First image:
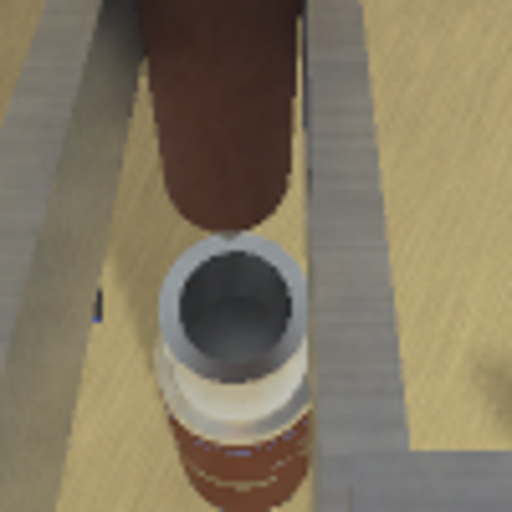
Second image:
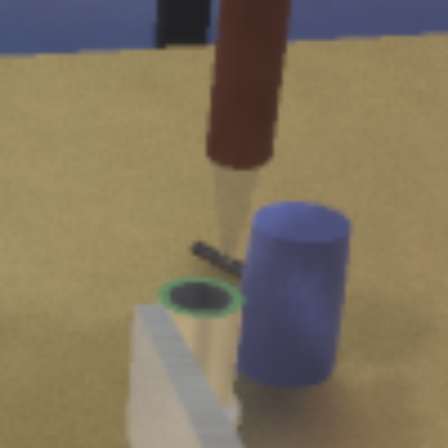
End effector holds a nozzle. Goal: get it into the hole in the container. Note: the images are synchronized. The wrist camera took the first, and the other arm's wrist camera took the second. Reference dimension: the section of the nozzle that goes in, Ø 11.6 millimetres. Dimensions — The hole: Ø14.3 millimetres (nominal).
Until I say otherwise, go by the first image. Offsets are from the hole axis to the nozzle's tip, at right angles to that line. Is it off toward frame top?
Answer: Yes
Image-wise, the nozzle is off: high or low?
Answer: High
